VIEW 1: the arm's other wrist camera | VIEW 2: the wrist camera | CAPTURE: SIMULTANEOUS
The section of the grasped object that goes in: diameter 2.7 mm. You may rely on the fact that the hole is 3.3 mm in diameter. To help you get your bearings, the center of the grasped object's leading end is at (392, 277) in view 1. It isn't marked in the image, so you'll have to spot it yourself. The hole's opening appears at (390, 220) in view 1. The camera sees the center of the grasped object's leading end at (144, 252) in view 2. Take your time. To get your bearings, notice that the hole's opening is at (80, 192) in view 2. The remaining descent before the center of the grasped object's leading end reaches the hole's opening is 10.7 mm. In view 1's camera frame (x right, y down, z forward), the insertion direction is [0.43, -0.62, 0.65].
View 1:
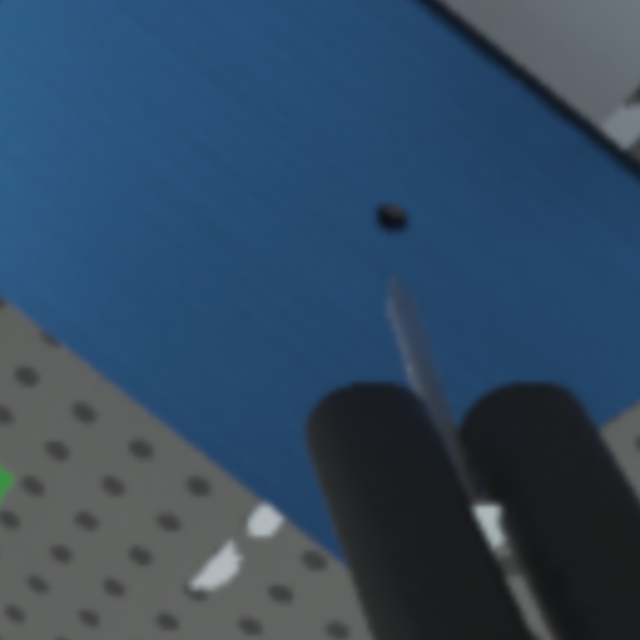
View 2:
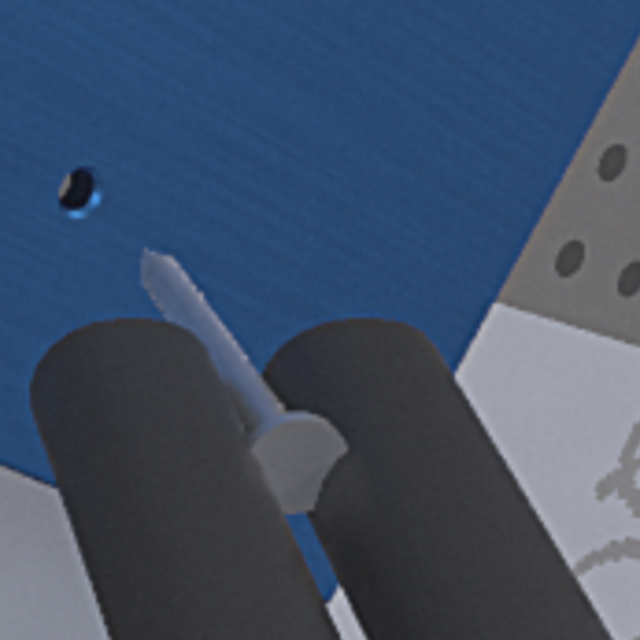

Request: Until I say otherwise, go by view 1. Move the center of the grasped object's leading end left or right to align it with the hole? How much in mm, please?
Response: 3 mm left
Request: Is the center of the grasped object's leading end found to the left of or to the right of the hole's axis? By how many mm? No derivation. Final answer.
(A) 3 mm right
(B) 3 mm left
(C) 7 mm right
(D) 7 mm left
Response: A
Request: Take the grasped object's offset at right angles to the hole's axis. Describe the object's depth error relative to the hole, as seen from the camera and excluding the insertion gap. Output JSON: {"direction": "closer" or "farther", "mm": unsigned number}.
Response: {"direction": "closer", "mm": 1}
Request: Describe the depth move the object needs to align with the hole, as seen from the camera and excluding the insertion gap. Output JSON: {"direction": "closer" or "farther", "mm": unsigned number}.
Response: {"direction": "farther", "mm": 1}
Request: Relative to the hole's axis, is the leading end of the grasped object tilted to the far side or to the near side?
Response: Far side
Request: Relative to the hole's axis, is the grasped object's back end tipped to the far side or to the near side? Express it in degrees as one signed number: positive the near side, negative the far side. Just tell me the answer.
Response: 5
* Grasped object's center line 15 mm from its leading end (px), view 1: (424, 374)
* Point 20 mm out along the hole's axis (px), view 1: (339, 330)
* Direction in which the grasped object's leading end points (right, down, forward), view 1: [0.00, -0.67, 0.74]
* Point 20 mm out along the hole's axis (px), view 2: (268, 274)
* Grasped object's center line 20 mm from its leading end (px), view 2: (223, 363)
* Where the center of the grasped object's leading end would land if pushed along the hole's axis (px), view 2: (49, 209)
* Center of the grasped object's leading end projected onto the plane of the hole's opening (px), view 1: (418, 220)
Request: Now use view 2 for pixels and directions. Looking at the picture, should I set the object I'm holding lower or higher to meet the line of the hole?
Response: higher
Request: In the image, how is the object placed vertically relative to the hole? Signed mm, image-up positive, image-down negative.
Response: -2 mm
